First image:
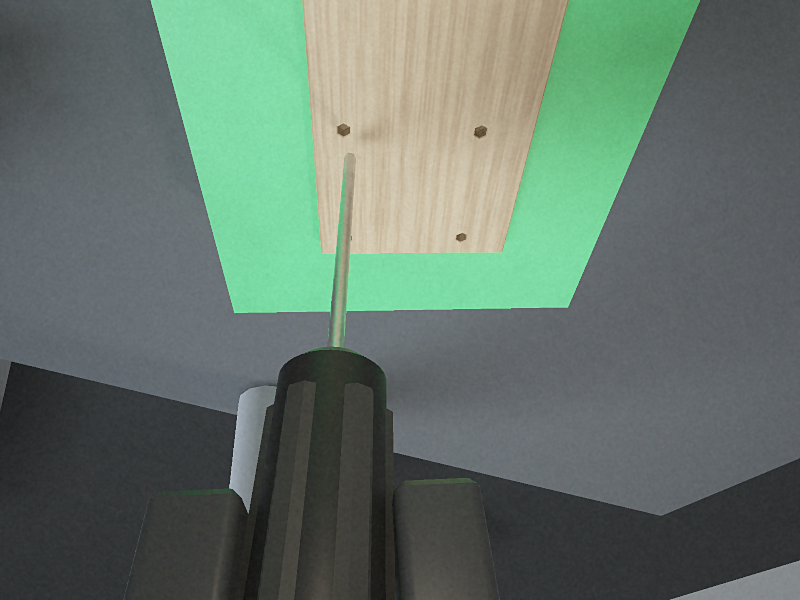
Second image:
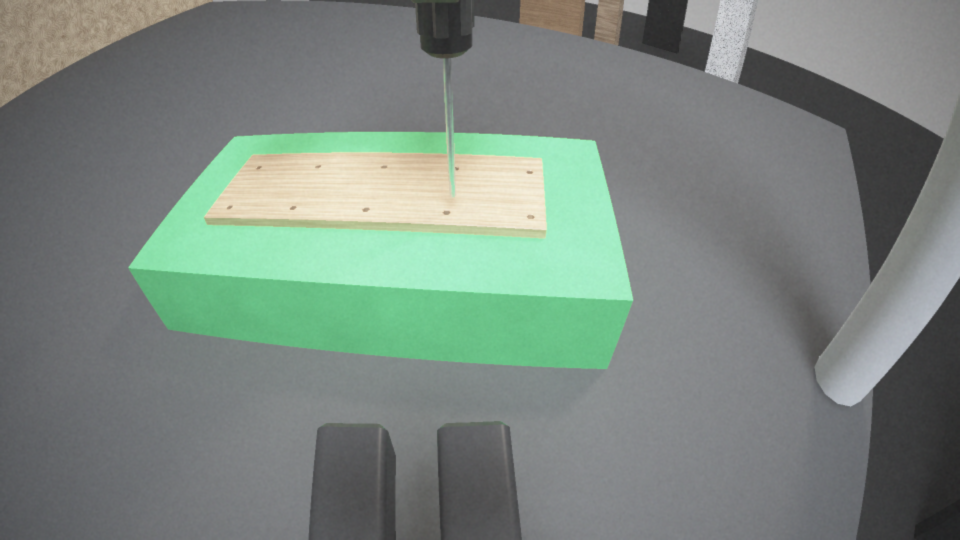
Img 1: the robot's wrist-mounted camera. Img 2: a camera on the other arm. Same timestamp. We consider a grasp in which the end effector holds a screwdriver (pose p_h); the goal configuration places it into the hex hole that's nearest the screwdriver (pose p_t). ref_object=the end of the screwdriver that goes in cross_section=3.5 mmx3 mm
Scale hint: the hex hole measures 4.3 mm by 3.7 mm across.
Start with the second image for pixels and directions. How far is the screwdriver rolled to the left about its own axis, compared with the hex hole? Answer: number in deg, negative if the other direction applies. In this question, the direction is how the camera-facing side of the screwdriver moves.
-20
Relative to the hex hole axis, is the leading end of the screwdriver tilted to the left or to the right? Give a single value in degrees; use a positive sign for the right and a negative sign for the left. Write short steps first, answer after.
Leading end at (452, 195)
50 mm back along its center line: (448, 106)
If it were straight, that would be at (449, 104)
The difference has a component of 1.2 px to the left
At about 2.29 px/mm, that's 1.2 / 2.29 = 0.5 mm
Its tail end leans asin(0.5 / 50) = 1° that way, so its leading end points to the right
Answer: 1
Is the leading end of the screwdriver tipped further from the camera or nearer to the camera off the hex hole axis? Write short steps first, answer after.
Leading end at (452, 195)
50 mm back along its center line: (448, 106)
If it were straight, that would be at (449, 104)
The difference has a component of 2.2 px nearer to the camera
At about 0.92 px/mm, that's 2.2 / 0.92 = 2.4 mm
Its tail end leans asin(2.4 / 50) = 3° that way, so its leading end points further from the camera
Answer: Further
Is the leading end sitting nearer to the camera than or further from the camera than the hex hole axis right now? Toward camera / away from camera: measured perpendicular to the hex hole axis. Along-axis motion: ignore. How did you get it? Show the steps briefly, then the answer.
The second image: leading end at (452, 195), hex hole at (446, 212)
The first image: leading end at (350, 157), hex hole at (343, 130)
Let g be the gap along the axis, d the offset away from the second image's camera, and s the offset to the right in the second image
s ≈ 3.6 mm
In the second image it looks 8.0 mm out along the axis: 0.79 g + 0.61 d - 0.01 s = 8.0
In the first image it looks 1.9 mm across the axis (right is positive): 0.99 d + 0.17 s = 1.9
Solving: g = 9.2 mm, d = 1.3 mm
Answer: Further
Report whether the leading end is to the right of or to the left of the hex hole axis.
Right
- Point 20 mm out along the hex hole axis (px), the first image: (343, 168)
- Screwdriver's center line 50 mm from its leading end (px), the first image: (340, 277)
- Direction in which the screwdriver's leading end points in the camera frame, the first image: [-0.02, -0.74, 0.68]
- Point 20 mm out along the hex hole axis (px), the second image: (445, 179)
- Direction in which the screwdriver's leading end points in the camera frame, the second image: [0.00, 0.68, 0.74]
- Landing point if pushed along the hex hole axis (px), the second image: (453, 210)
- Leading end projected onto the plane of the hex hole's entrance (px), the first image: (350, 140)
